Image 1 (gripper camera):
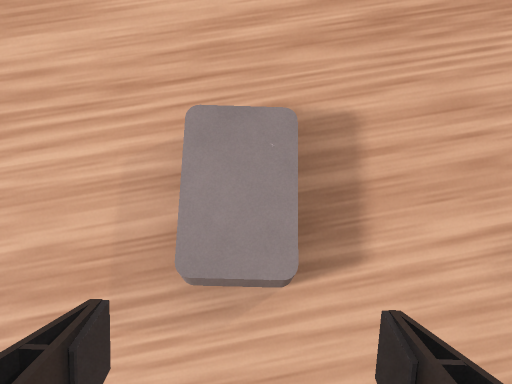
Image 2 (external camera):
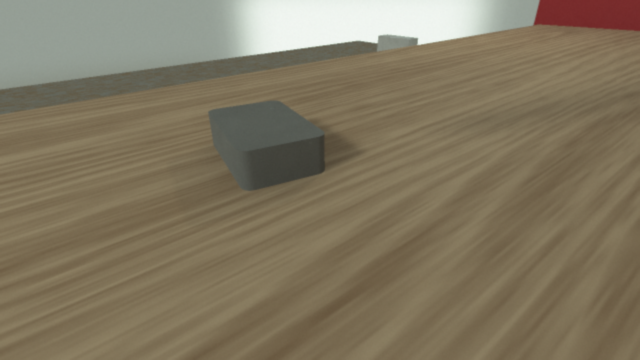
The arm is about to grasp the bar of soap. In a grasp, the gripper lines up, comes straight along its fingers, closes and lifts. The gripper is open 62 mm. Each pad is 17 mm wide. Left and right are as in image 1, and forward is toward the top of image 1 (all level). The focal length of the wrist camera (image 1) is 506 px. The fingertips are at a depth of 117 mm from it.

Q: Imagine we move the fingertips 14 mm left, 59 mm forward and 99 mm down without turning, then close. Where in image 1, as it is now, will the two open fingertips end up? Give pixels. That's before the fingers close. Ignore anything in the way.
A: (145, 207) and (282, 213)

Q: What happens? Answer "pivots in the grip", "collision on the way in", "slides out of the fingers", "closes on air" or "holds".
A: collision on the way in
